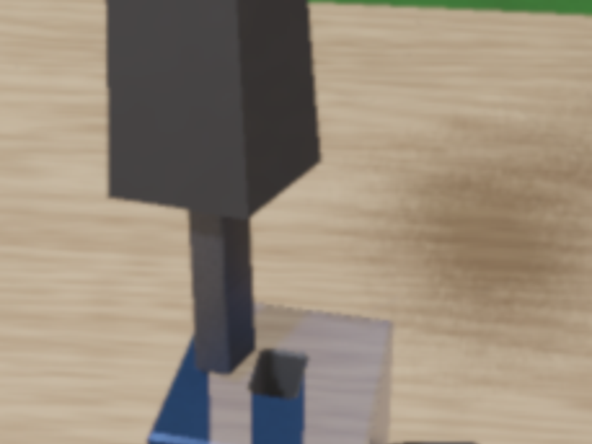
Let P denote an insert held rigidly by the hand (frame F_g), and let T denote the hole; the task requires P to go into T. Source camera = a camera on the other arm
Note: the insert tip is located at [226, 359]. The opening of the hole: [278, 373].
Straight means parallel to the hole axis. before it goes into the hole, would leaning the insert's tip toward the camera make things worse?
yes
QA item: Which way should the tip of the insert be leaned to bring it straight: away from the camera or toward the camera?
The tip should be leaned 10.0° away from the camera.
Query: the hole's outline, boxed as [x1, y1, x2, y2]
[249, 349, 306, 398]
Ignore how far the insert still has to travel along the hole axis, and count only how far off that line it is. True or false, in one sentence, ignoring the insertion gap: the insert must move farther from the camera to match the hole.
False, it must not move farther from the camera.
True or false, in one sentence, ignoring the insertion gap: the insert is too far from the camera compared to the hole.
True, it is too far from the camera.
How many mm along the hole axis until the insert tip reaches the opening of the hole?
0.7 mm
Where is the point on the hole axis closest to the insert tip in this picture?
[278, 366]
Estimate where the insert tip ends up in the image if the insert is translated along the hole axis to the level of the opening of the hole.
[226, 365]
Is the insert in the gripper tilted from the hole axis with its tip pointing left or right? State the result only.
right
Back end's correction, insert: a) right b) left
a
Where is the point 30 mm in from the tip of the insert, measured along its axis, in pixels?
[211, 26]
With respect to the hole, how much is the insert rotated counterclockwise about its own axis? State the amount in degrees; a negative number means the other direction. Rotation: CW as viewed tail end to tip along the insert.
-13.8
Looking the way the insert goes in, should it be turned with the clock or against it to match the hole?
Against it
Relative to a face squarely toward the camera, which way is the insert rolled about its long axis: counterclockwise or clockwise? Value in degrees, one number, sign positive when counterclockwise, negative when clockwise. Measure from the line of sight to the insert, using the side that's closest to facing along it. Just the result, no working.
-29.4
